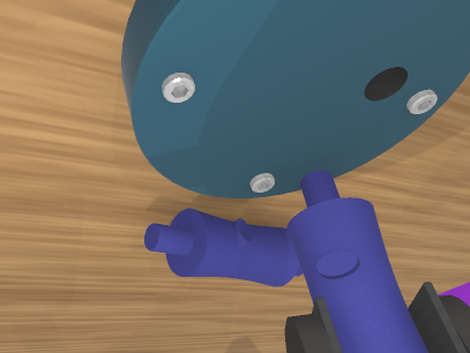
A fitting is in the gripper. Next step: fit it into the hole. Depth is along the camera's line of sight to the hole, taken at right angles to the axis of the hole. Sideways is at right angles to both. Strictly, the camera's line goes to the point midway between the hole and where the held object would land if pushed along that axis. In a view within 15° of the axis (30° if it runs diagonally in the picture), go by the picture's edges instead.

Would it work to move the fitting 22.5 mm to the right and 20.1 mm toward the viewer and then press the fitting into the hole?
Not yet. Tilt the fitting's rear end 6 deg to the right, pivoting on its tip. Then make that move, and push it straight in.
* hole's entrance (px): [385, 84]
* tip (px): [315, 179]
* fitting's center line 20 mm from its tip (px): [339, 251]
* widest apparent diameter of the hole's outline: 49 px
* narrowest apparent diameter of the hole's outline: 25 px
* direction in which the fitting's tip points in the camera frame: [-0.10, -0.84, 0.54]

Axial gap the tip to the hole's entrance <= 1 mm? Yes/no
yes
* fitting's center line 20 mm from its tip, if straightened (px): [349, 248]
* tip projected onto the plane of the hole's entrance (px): [314, 177]
